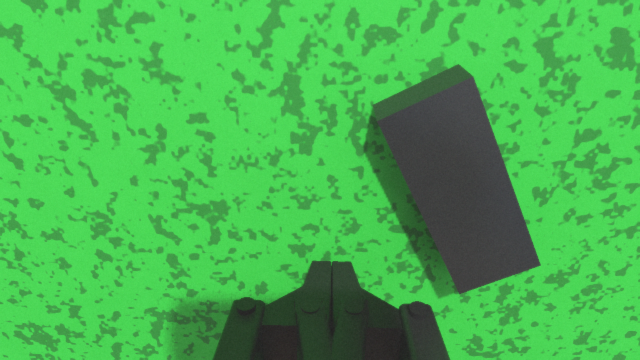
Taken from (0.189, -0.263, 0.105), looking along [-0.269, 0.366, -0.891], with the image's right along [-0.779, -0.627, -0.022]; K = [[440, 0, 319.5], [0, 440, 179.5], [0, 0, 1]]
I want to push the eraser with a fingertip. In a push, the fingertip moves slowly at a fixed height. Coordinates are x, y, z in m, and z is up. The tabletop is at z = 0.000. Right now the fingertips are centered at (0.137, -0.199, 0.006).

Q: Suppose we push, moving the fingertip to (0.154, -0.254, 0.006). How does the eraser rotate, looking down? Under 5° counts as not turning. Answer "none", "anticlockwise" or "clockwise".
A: clockwise
